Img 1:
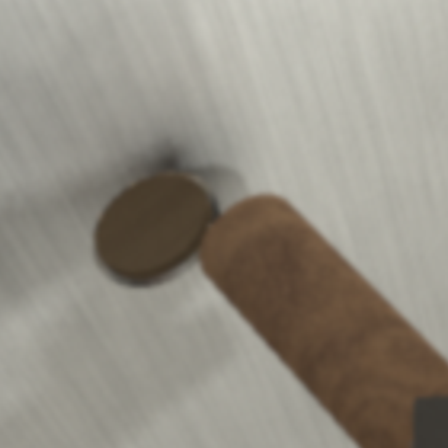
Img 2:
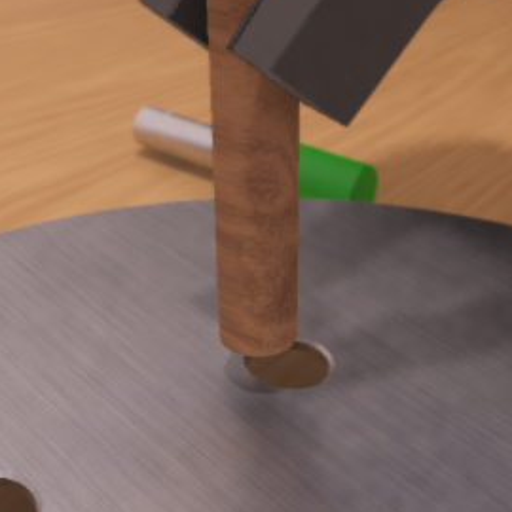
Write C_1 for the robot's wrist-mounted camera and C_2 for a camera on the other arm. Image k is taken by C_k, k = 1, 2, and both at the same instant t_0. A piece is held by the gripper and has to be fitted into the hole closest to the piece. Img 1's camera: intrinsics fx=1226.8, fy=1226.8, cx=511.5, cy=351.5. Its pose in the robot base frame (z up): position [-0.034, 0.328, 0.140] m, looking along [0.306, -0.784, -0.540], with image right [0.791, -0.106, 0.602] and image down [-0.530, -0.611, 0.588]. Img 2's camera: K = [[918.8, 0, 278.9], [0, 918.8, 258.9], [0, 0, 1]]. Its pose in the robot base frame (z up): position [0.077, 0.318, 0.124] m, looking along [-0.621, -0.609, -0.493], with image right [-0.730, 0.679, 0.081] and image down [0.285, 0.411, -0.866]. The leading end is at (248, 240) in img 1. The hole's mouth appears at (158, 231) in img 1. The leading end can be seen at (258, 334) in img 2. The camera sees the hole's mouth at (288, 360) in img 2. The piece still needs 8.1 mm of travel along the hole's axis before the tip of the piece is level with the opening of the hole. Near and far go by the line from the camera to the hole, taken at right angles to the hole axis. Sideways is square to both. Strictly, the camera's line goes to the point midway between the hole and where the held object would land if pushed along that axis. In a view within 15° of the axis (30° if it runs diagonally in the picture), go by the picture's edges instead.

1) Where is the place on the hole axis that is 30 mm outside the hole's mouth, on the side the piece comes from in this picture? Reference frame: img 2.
(305, 202)
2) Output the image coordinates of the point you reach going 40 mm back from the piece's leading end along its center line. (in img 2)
(255, 94)
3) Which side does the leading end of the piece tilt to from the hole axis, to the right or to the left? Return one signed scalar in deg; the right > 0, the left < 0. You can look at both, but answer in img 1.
-1
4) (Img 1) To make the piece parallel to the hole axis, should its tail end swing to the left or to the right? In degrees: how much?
Left, 1 degree
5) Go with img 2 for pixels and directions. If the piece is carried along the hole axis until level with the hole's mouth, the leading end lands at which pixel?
(254, 374)
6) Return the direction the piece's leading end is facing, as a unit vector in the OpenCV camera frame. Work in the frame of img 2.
[0.00, 0.88, 0.47]
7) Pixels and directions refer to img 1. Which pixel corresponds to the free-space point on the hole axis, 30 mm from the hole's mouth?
(290, 390)
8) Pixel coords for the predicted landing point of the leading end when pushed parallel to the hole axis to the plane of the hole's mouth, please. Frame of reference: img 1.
(214, 202)
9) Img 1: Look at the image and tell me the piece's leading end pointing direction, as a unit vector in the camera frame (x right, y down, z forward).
[-0.64, -0.61, 0.46]
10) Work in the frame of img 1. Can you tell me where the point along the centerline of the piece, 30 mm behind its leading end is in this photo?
(408, 409)
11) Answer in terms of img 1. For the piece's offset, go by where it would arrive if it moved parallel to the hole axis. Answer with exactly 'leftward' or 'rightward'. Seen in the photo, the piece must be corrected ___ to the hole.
leftward
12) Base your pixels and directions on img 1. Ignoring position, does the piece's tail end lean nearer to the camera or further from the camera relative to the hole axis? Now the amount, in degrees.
Further, 5 degrees
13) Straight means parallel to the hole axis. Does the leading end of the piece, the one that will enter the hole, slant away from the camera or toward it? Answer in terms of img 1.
toward
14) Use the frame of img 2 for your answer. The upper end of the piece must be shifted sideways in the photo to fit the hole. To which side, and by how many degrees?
Right, 5°
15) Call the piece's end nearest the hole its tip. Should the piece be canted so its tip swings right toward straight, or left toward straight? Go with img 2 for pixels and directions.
Left
